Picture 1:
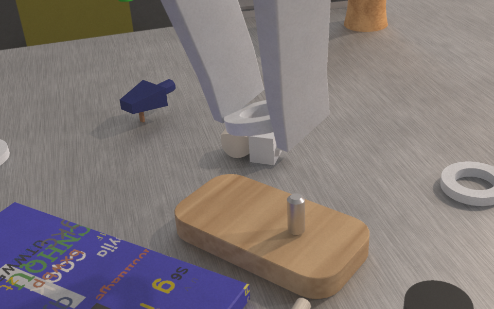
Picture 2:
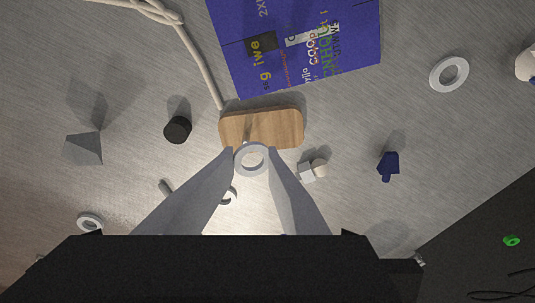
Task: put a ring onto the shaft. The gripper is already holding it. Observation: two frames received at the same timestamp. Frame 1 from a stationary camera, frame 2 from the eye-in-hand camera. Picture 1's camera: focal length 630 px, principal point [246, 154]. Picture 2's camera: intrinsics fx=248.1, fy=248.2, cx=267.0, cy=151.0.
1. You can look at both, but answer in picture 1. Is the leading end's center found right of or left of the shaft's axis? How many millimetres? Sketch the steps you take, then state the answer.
Leading end at [266, 122], shaft at [295, 196]
Gap along the axis ≈ 32.5 mm
Pushed straight on, it lands at [269, 196]
Its miss has a component of 26.0 px left
Scale that way ≈ 2.6 px/mm
Offset = 26.0 / 2.6 = 10.0 mm
=> left, 10.0 mm
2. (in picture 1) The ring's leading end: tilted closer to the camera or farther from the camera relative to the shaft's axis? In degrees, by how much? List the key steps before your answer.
If it were straight, the ring would be seen about 62° from end-on
It's seen about 75° from end-on
Its tail end leans 75 - 62 = 13° farther from the camera, so its leading end points closer to the camera
=> closer, 13°
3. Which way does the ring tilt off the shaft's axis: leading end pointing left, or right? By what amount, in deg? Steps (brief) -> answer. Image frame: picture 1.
Leading end at [266, 122]
10 mm back along its center line: [261, 95]
If it were straight, that would be at [265, 97]
The difference has a component of 4.9 px left
At about 2.84 px/mm, that's 4.9 / 2.84 = 1.7 mm
Its tail end leans asin(1.7 / 10) = 10° that way, so its leading end points right
=> right, 10°
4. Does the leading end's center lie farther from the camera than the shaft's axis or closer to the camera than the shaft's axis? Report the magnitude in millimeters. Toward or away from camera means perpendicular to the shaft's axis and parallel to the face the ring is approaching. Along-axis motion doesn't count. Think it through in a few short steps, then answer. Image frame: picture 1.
Picture 1: leading end at [266, 122], shaft at [295, 196]
Picture 2: leading end at [251, 157], shaft at [245, 143]
Let g be the gap along the axis, d the offset away from picture 1's camera, and s the offset to the right in picture 1
s ≈ -10.0 mm
In picture 1 it looks 26.6 mm out along the axis: 0.82 g + 0.58 d + 0.01 s = 26.6
In picture 2 it looks 6.3 mm across the axis (right is positive): 0.8 d - 0.6 s = 6.3
Solving: g = 32.3 mm, d = 0.4 mm
=> farther, 0.4 mm
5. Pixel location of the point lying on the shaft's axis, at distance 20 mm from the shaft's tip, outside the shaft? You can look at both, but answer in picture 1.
[295, 152]
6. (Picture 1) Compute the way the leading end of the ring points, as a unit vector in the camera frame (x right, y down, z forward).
[0.22, 0.93, 0.30]
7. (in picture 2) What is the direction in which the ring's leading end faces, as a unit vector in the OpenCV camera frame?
[-0.28, -0.55, 0.79]
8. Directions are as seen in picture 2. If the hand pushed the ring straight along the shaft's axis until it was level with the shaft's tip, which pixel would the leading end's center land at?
[253, 137]
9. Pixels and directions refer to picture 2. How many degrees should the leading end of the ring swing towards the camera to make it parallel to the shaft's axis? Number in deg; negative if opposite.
0
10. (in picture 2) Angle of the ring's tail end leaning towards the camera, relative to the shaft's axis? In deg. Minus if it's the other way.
0
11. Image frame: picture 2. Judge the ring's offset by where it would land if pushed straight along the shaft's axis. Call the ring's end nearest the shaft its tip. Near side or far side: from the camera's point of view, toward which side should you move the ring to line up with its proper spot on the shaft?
Far side
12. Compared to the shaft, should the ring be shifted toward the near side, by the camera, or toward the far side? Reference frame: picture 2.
Toward the far side, 7.5 mm.
